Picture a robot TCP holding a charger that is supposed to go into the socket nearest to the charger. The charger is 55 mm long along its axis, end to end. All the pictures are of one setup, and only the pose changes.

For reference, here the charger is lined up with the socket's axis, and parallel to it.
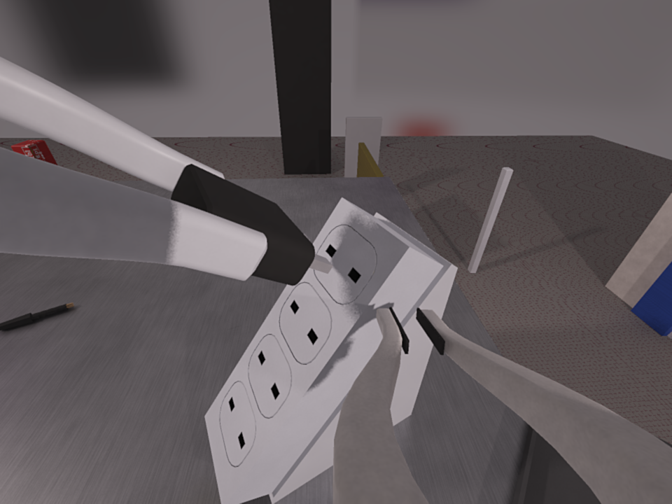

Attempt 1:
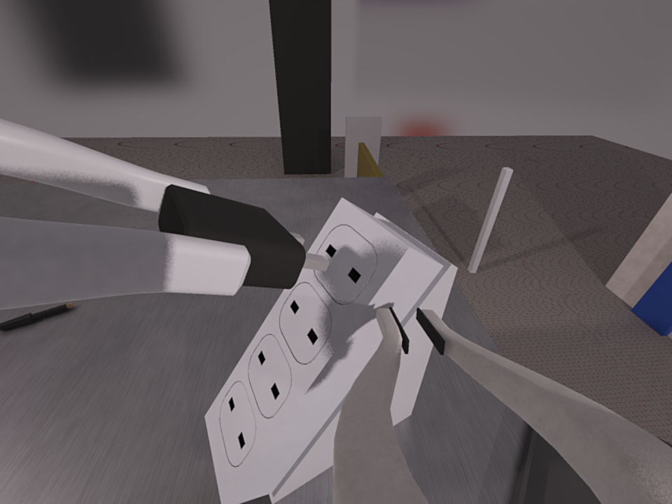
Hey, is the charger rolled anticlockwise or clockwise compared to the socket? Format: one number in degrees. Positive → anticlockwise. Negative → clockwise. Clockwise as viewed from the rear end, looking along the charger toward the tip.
4.2
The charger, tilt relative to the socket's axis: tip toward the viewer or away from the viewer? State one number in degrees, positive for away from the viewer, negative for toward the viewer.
-2.2
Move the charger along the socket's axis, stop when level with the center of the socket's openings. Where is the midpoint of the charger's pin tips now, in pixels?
(341, 262)
